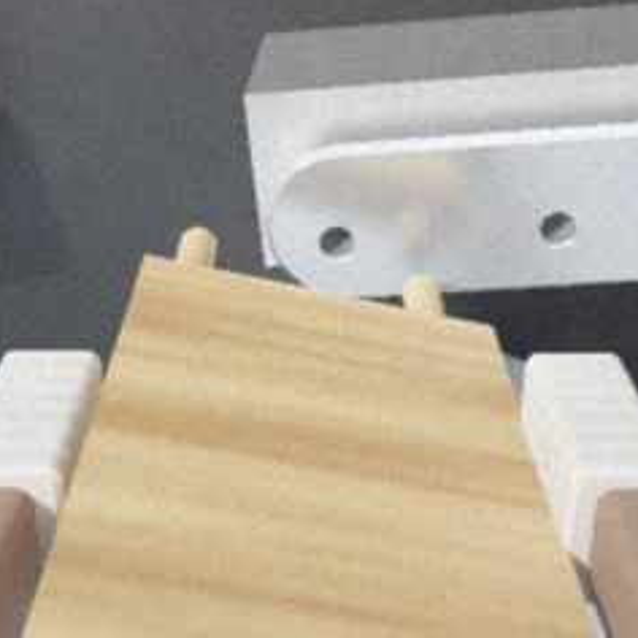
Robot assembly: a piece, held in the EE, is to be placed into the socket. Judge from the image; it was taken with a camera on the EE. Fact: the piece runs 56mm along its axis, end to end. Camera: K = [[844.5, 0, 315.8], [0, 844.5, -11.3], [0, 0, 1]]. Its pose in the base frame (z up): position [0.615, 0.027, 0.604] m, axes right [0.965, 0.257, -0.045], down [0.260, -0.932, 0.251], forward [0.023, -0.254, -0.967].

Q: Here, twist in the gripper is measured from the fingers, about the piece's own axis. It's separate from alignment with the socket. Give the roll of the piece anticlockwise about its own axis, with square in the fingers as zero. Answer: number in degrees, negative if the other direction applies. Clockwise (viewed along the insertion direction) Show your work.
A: Across its tip, its midline runs from (182, 238) to (436, 291)
Square in the fingers, that would run from (179, 264) to (440, 266)
So it's rolled about 13° clockwise
Final answer: -13
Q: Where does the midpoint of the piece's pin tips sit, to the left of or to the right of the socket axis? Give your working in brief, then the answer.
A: Tip at (310, 265), socket at (446, 236)
Gap along the axis ≈ 4.8 mm
Pushed straight in, it lands at (312, 244)
Its miss has a component of 134.4 px to the left
Scale that way ≈ 7.47 px/mm
Offset = 134.4 / 7.47 = 18.0 mm
Final answer: Left
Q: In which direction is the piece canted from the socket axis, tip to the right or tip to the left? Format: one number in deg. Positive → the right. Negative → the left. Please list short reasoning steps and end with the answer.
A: Tip at (310, 265)
30 mm back along its center line: (314, 445)
If it were straight, that would be at (294, 444)
The difference has a component of 19.2 px to the right
At about 10.5 px/mm, that's 19.2 / 10.5 = 1.8 mm
Its back end leans asin(1.8 / 30) = 3° that way, so its tip points to the left
Final answer: -3
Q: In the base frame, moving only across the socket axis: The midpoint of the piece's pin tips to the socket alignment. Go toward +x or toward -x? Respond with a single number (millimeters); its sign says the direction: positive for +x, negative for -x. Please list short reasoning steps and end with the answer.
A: Move to the right ≈ 18.0 mm, along [0.95, 0.32, 0.00]
Move further from the camera ≈ -0.6 mm, along [0.32, -0.95, 0.00]
x: 18.0 × 0.95 + -0.6 × 0.32 = 16.9 mm
Final answer: 16.9
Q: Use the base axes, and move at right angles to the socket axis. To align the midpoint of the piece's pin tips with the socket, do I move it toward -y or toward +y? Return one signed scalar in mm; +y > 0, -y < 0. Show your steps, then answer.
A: Move to the right ≈ 18.0 mm, along [0.95, 0.32, 0.00]
Move further from the camera ≈ -0.6 mm, along [0.32, -0.95, 0.00]
y: 18.0 × 0.32 + -0.6 × -0.95 = 6.3 mm
Final answer: 6.3
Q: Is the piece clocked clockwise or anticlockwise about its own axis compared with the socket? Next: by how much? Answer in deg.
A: Clockwise, 20°
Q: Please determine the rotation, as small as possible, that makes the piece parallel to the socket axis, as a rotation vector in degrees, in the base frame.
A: [1, -3, 0]
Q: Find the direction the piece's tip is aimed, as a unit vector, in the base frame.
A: [-0.06, -0.01, -1.00]
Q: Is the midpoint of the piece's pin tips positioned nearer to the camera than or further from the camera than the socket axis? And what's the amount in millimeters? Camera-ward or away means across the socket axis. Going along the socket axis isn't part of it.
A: Further, 0.6 mm
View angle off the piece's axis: 33°
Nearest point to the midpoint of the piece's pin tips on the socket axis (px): (450, 256)
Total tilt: 4°
